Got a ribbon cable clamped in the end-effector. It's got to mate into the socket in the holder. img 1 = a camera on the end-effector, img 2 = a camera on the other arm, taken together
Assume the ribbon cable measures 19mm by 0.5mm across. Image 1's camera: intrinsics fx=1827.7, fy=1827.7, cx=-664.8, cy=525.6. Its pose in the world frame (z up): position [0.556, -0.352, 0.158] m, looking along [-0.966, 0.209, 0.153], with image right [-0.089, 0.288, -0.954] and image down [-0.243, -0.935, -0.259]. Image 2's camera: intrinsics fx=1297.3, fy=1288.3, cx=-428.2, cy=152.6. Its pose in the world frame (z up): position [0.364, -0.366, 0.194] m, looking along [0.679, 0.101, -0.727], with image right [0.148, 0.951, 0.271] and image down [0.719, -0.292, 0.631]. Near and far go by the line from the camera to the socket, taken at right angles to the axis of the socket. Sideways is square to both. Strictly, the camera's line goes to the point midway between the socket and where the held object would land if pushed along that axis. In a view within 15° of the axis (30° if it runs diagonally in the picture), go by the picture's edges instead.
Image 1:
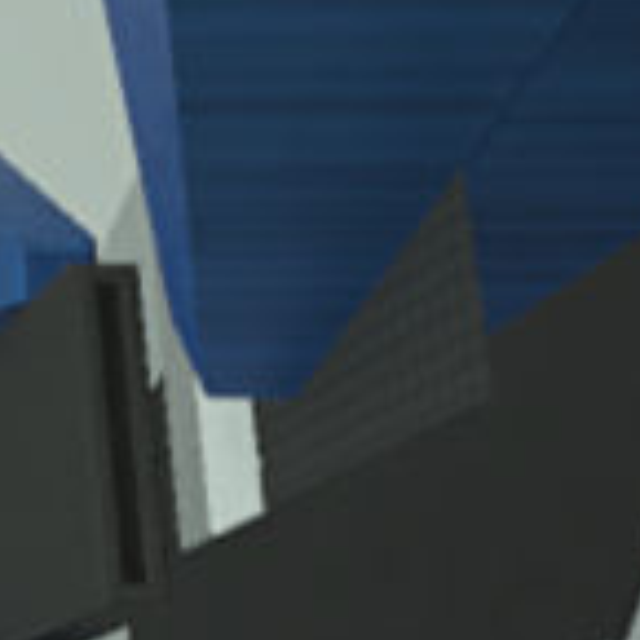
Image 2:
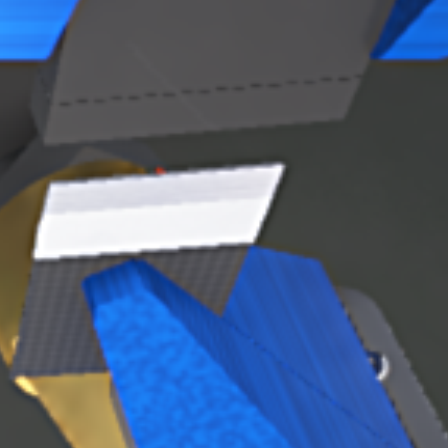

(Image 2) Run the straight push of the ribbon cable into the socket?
Yes. It's lined up and straight, so push it straight in.

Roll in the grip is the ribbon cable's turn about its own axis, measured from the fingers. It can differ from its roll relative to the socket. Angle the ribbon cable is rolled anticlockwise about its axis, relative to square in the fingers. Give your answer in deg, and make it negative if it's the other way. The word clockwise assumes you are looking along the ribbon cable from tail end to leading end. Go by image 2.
0.0
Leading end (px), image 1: (169, 394)
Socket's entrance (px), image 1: (122, 429)
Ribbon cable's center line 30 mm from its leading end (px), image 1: (456, 192)
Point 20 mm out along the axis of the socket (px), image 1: (271, 324)
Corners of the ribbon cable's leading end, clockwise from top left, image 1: (151, 251), (158, 251), (188, 543), (180, 543)
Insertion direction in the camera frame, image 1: [0.03, 0.23, 0.97]
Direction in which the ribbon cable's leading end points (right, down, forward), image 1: [0.03, 0.23, 0.97]
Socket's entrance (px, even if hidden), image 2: (181, 116)
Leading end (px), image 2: (165, 174)
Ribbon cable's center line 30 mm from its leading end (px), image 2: (105, 369)
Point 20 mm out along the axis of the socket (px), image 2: (135, 266)
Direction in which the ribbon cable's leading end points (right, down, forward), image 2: [-0.13, -0.68, -0.73]
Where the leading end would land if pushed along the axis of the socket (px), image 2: (182, 116)
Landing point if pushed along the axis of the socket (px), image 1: (122, 427)

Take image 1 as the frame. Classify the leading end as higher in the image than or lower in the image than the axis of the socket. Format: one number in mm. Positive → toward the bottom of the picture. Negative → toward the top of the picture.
0
